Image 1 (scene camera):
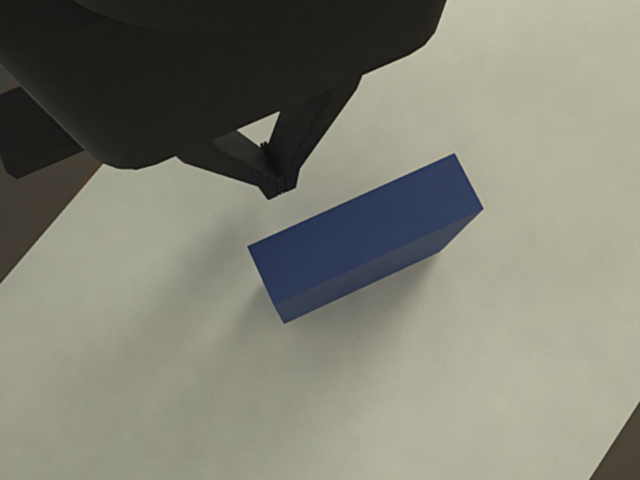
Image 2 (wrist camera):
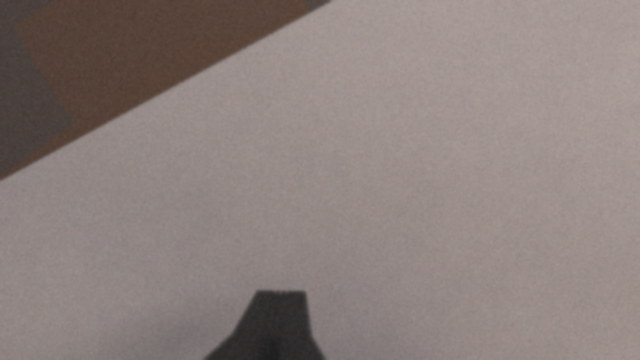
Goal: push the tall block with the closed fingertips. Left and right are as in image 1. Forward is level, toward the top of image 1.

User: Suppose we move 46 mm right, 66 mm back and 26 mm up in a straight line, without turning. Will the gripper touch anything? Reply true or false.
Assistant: true
